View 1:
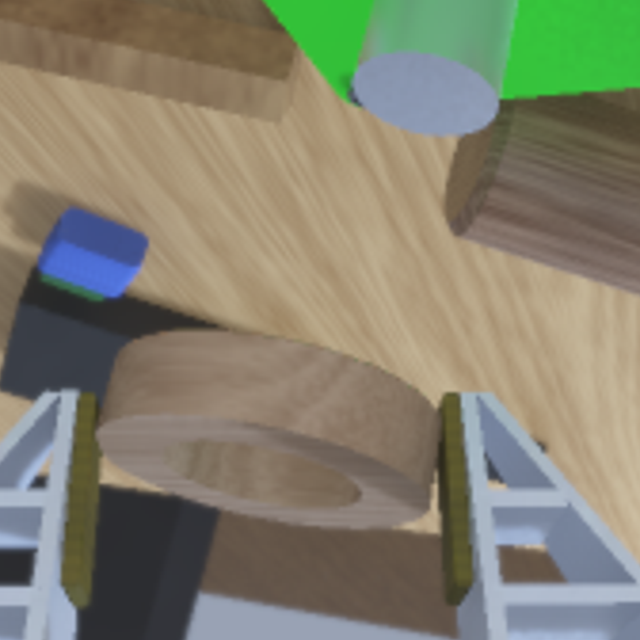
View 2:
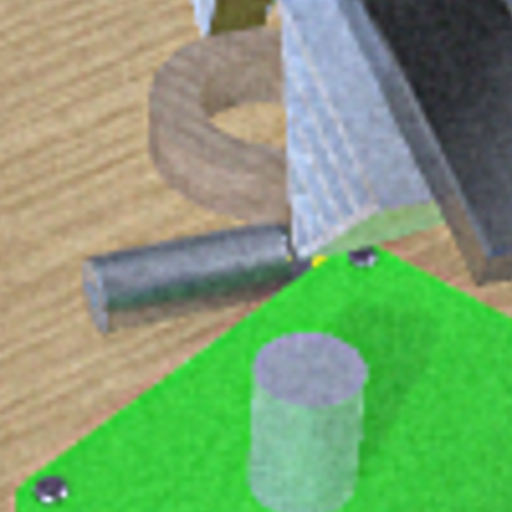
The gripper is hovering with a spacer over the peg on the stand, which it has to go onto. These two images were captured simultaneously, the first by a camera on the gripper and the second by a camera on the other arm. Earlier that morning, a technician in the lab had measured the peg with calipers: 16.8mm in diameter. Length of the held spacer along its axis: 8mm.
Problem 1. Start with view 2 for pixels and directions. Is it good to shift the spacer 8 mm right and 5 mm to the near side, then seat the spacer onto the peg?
Not yet. Swing the spacer's tail end 2° to the far side, pivoting on its leading end. Then make that move, and slide it straight on.
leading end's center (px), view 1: [277, 396]
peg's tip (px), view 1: [424, 95]
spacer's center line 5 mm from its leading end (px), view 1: [268, 443]
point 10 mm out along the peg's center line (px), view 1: [407, 170]
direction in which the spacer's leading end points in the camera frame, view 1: [0.18, -0.84, 0.50]
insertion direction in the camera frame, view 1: [0.23, -0.84, 0.50]
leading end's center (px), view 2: [268, 147]
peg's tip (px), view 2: [309, 369]
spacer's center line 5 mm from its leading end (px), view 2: [270, 119]
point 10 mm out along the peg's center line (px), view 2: [313, 317]
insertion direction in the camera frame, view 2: [-0.06, 0.78, 0.62]
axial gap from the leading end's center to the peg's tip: 36 mm
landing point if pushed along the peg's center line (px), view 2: [258, 342]
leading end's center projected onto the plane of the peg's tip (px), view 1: [353, 105]
